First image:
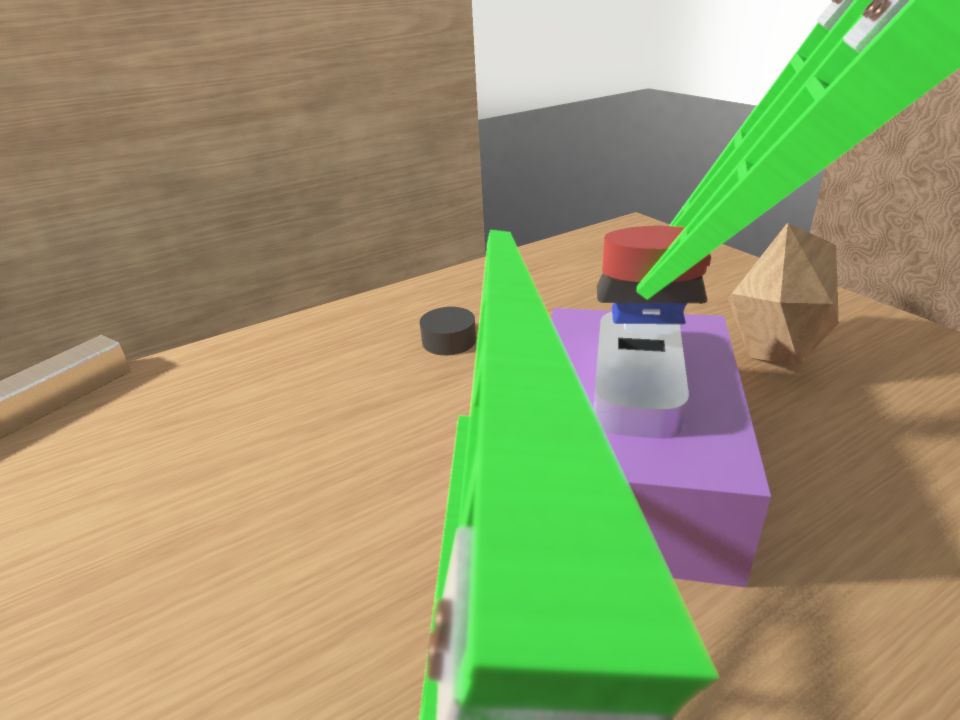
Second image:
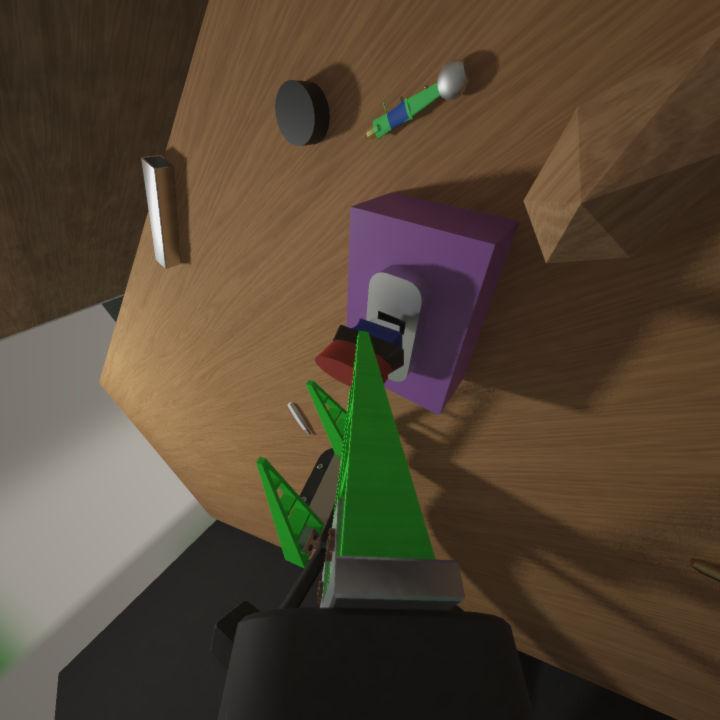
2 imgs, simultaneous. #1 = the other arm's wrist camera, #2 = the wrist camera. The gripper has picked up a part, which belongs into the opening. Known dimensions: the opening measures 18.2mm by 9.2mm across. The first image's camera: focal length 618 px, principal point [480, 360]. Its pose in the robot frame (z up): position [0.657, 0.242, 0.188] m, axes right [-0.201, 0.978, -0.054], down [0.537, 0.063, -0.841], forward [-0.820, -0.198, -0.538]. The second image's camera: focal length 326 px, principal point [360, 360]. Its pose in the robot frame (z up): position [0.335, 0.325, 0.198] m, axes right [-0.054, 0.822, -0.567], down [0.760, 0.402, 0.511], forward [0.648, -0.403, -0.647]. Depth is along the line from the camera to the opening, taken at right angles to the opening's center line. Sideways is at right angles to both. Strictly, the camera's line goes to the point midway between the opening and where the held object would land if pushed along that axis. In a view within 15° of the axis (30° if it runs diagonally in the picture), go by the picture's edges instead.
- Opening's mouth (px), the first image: [641, 344]
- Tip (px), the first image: [646, 327]
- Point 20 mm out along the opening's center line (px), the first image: [645, 299]
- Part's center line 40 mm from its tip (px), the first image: [657, 237]
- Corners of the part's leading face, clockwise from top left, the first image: [624, 321], [666, 321], [668, 333], [625, 333]
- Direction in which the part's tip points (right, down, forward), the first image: [0.07, 0.75, 0.65]
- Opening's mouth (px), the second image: [391, 322]
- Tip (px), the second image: [386, 327]
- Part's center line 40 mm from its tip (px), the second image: [344, 373]
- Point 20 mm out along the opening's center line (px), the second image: [372, 339]
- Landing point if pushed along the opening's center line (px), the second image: [393, 321]
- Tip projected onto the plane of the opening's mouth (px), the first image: [644, 342]
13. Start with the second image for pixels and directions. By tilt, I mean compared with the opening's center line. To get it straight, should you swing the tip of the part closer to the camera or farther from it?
farther
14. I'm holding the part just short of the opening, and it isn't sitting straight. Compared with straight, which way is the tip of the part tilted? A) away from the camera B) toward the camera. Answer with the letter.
B
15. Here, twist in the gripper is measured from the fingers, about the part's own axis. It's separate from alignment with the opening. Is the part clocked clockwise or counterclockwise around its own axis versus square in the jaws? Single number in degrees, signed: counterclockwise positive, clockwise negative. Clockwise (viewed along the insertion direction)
10.4
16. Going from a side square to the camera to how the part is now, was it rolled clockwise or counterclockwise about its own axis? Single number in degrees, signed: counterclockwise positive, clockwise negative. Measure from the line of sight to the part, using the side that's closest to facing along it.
33.5
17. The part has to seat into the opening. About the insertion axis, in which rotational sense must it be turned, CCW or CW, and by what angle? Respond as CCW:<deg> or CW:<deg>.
CW:4.6
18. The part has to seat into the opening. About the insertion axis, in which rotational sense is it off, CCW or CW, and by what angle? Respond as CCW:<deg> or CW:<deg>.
CCW:4.6
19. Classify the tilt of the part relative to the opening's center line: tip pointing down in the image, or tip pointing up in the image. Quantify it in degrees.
Up, 5.0 degrees
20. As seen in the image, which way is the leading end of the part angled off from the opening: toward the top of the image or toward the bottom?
top
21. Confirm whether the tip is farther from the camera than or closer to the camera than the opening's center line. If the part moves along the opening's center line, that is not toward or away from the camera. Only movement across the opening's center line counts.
Closer
